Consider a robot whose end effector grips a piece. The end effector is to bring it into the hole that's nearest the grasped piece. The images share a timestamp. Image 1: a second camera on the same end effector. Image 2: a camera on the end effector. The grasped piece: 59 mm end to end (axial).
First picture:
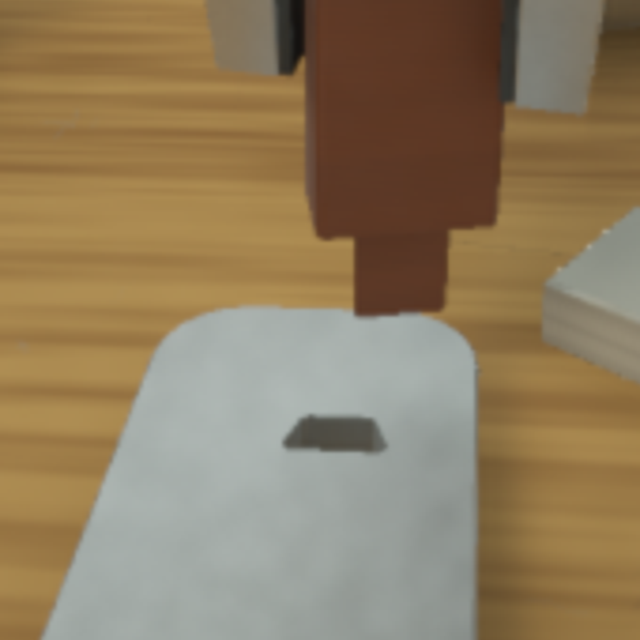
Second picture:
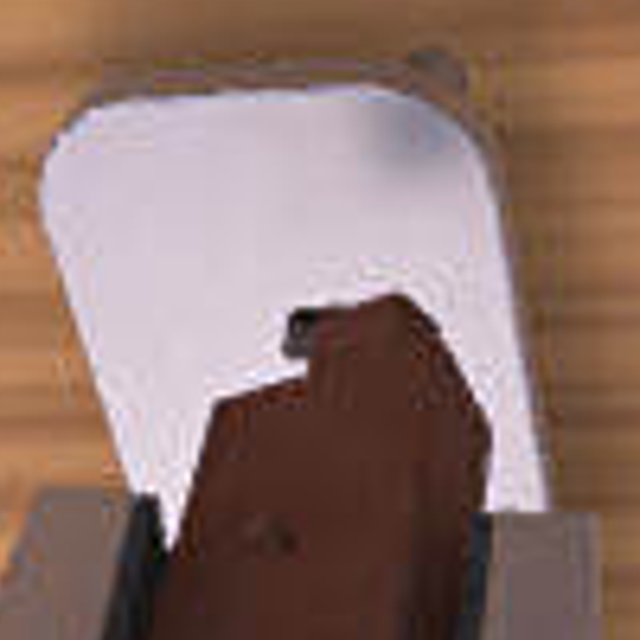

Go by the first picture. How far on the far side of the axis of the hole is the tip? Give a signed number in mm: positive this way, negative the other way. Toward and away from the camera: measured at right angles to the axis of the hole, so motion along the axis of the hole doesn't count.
7
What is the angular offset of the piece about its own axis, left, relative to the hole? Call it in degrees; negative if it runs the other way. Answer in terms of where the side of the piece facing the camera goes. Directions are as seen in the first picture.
-15
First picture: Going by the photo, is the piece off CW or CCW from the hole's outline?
It's off 15° CCW.
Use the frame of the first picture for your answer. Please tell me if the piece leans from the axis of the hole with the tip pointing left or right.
Left
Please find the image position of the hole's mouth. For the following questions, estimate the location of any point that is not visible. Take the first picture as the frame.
(336, 433)
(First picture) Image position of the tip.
(396, 303)
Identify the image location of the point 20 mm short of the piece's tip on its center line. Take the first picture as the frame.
(401, 128)
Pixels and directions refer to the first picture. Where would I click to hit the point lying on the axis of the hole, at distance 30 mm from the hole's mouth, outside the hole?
(323, 166)
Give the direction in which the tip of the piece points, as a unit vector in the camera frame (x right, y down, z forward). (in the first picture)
[-0.01, 0.91, 0.42]
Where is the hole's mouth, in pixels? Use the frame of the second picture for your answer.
(341, 332)
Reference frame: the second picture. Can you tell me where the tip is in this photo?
(372, 322)
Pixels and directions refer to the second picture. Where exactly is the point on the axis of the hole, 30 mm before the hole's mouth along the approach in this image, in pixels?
(262, 587)
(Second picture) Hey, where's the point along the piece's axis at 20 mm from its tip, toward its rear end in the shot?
(336, 504)
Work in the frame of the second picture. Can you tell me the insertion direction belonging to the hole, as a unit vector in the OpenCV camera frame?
[0.11, -0.64, 0.76]
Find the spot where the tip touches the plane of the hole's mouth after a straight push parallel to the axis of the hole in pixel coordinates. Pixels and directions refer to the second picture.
(394, 245)
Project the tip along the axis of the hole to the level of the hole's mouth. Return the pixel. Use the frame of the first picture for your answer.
(398, 385)
